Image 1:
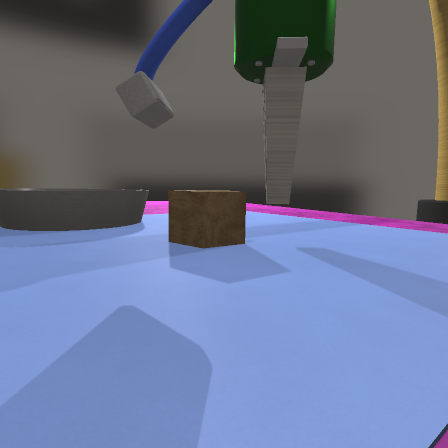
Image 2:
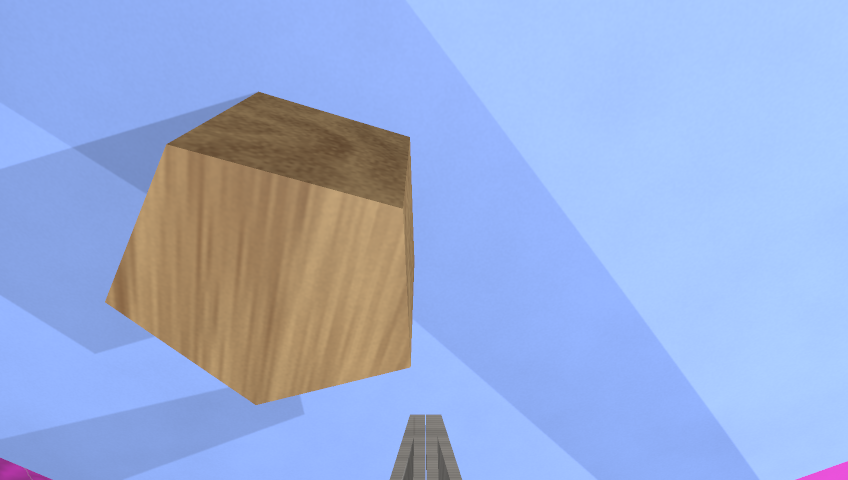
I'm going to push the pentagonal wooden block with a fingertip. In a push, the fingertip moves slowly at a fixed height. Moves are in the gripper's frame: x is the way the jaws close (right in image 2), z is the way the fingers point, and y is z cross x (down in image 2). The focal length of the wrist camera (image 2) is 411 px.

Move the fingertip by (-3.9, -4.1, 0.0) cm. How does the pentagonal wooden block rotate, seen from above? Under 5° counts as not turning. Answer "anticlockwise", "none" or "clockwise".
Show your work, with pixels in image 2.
The push goes from (425, 436) to (228, 310).
In image 2, it goes mostly left.
The center of mass is at (299, 244). Projected to the push's height, it's at (287, 267).
The push's line passes below the center of mass.
Pushing left, below the center of mass, turns it clockwise.
Answer: clockwise

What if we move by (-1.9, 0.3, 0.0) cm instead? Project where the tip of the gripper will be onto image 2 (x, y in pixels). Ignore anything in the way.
(351, 444)

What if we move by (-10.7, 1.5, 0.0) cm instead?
(25, 471)
